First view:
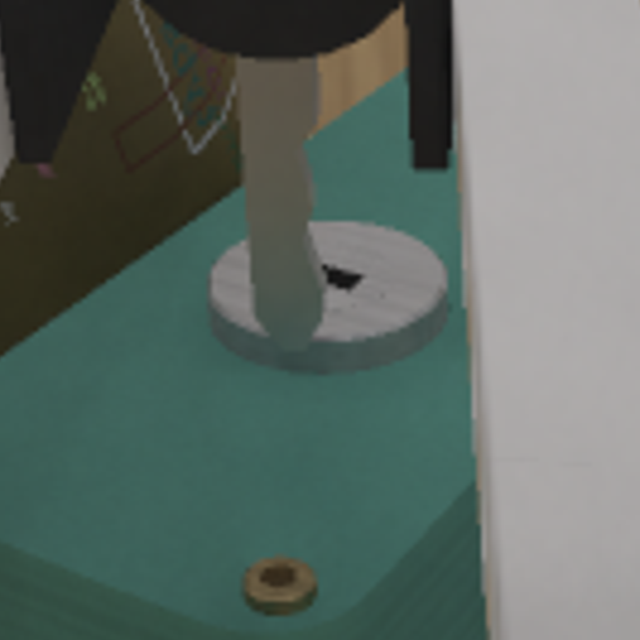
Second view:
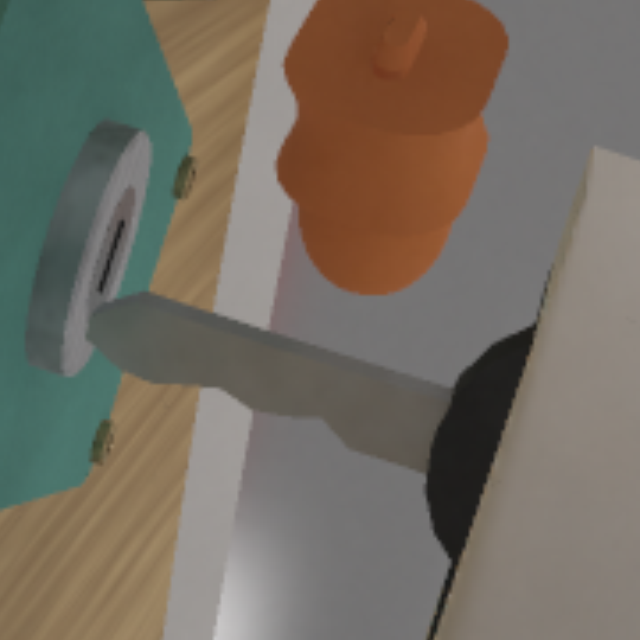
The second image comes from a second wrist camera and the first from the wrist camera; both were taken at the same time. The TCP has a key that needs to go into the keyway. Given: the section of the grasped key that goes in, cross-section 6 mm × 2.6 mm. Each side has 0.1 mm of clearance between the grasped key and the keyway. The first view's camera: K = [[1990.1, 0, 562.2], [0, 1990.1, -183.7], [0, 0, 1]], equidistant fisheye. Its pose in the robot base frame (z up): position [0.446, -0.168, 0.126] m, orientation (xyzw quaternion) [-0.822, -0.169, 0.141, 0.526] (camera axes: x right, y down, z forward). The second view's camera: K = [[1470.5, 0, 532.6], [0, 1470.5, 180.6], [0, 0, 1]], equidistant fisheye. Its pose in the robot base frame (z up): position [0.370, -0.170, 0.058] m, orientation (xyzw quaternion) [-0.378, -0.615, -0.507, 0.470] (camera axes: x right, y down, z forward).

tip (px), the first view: (295, 341)
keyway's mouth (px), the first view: (326, 275)
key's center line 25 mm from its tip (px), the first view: (278, 63)
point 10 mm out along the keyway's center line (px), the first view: (322, 174)
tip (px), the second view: (92, 320)
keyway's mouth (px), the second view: (110, 255)
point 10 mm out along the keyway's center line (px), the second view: (225, 291)
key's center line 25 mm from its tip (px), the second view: (421, 426)
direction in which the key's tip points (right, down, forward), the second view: [-0.95, -0.30, -0.06]
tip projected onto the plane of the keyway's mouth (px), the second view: (61, 310)
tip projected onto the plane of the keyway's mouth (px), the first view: (297, 366)
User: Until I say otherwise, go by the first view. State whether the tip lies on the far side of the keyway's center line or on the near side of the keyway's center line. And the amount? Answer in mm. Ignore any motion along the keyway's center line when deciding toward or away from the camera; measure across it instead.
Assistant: near side, 14.9 mm
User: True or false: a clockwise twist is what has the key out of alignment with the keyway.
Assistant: False
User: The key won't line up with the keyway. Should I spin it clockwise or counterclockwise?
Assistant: Spin it 25.4° clockwise.
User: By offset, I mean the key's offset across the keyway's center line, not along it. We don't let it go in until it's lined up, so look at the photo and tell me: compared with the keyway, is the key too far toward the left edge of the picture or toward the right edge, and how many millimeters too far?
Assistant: Toward the left edge, 2.9 mm
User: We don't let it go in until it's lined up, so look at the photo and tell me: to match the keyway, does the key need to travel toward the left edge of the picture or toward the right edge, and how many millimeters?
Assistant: Toward the right edge, 2.9 mm
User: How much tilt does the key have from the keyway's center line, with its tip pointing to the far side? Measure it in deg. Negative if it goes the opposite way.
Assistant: 2.0
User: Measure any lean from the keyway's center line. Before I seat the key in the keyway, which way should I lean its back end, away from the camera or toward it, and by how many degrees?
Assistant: Away from the camera, by 2.0 degrees.
